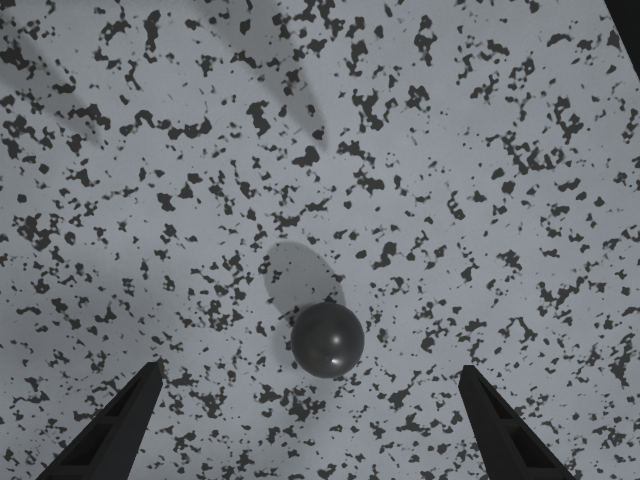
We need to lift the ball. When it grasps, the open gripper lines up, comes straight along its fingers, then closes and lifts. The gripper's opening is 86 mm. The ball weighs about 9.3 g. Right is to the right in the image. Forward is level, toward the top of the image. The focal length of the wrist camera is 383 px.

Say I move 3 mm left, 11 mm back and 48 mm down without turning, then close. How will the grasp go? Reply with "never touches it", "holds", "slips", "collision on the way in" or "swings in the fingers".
holds

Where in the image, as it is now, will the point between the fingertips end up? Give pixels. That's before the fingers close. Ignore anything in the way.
(306, 333)

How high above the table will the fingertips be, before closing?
16 mm
